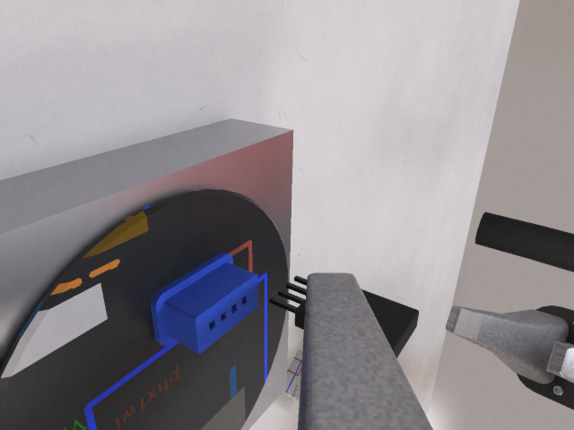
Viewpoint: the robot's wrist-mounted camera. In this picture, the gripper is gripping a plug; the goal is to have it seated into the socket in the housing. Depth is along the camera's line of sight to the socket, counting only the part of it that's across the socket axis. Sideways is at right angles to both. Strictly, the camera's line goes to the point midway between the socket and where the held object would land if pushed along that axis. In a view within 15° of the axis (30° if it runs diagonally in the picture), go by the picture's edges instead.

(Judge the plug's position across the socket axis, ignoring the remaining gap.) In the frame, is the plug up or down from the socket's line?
It's up from the line in the frame.

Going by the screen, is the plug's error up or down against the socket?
The error is up on the screen.

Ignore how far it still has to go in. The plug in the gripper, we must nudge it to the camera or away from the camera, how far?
To the camera, 13.5 mm.

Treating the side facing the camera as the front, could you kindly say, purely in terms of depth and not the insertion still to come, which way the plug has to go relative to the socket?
Toward the front

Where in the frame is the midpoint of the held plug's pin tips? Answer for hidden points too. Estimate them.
(283, 288)

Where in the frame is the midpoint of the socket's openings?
(229, 311)

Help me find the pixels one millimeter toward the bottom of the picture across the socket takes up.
4.8

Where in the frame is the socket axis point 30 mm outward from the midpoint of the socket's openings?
(356, 372)

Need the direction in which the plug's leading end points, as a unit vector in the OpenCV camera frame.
[-0.82, -0.25, 0.51]

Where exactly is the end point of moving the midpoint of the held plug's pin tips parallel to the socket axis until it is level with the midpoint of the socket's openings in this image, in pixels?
(274, 284)
